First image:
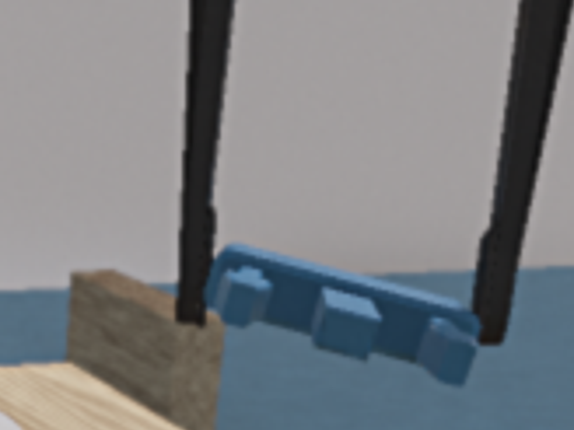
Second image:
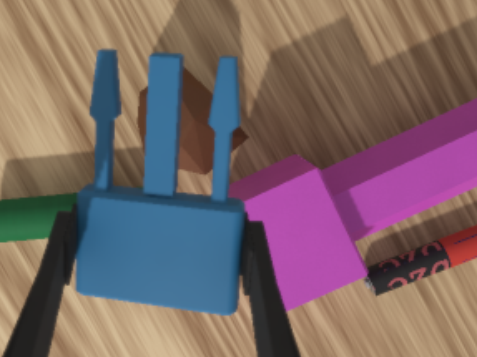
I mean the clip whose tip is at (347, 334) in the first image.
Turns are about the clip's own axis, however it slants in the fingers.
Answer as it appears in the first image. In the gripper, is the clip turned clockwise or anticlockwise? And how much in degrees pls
11° clockwise
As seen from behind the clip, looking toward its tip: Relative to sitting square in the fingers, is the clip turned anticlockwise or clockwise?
Anticlockwise
